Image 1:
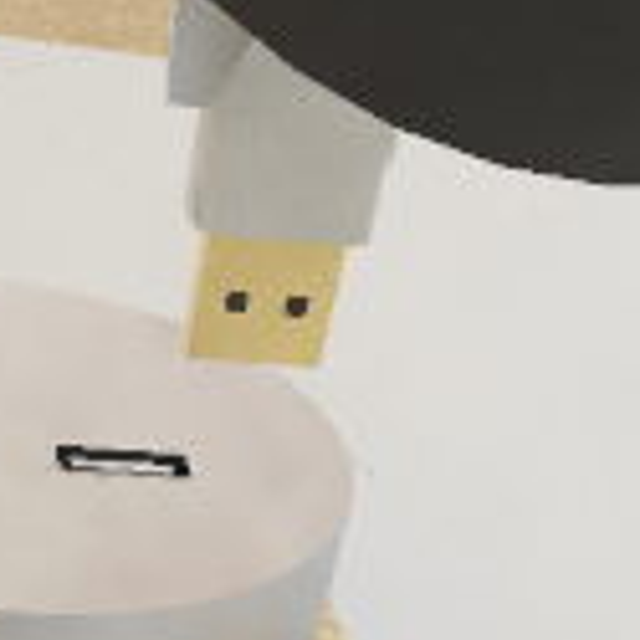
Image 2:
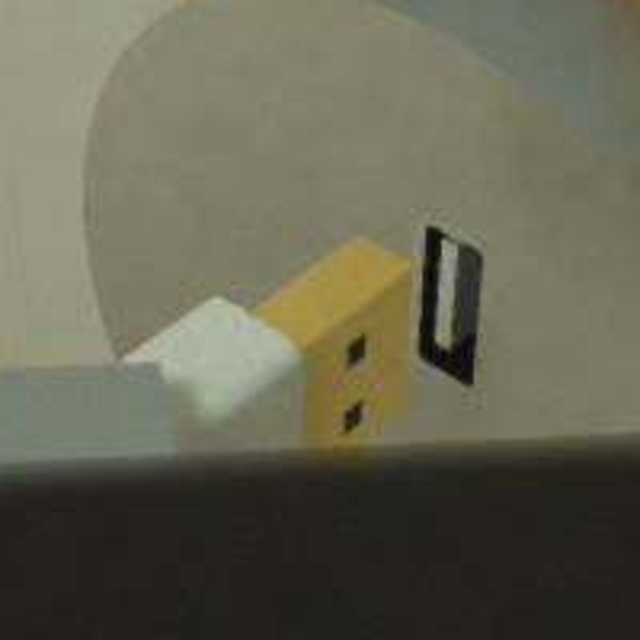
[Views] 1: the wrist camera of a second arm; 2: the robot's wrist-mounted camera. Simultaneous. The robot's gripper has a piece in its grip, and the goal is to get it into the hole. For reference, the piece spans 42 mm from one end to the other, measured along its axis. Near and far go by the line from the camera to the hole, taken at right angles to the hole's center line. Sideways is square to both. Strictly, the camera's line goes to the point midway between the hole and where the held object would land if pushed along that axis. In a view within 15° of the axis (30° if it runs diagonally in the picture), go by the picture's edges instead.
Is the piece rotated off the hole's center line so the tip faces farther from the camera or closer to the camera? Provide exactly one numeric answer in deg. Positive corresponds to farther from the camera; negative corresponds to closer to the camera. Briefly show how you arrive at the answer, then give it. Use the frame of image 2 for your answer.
If it were straight, the piece would be seen about 51° from end-on
It's seen about 51° from end-on
Its tail end leans 51 - 51 = 0°
So: 0

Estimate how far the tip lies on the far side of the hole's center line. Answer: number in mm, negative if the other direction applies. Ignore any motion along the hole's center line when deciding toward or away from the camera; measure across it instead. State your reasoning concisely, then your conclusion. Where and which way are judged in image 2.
Image 2: tip at [382, 322], hole at [449, 306]
Image 1: tip at [249, 353], hole at [123, 462]
Let g be the gap along the axis, d the offset away from image 2's camera, and s the offset downward in image 2
s ≈ -1.9 mm
In image 2 it looks 4.1 mm out along the axis: 0.76 g + 0.65 d + 0.01 s = 4.1
In image 1 it looks 9.4 mm across the axis (right is positive): -0.92 d - 0.4 s = 9.4
Solving: g = 13.5 mm, d = -9.4 mm
So: -9.4

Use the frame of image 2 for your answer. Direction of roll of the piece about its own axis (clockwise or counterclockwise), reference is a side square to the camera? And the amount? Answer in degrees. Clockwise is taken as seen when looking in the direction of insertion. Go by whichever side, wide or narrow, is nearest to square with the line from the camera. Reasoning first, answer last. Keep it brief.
Across its tip, its midline runs from [354, 306] to [410, 339]
Square to the camera, that would run from [360, 293] to [404, 352]
So it's rolled about 34° counterclockwise
So: 34° counterclockwise

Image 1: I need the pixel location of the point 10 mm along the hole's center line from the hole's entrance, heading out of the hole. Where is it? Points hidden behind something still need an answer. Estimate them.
[140, 363]

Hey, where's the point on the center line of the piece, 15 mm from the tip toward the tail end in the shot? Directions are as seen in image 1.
[283, 191]

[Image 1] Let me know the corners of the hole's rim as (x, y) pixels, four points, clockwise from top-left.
[54, 444], [185, 454], [192, 480], [59, 469]

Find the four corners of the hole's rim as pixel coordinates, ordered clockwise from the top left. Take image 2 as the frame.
[426, 222], [484, 252], [472, 389], [417, 356]

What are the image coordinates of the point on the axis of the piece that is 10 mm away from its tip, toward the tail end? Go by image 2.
[280, 401]

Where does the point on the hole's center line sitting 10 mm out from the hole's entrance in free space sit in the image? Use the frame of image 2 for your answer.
[365, 374]

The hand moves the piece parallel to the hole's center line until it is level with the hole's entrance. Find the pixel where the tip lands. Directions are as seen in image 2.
[501, 230]

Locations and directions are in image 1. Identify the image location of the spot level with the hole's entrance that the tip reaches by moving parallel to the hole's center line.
[221, 488]
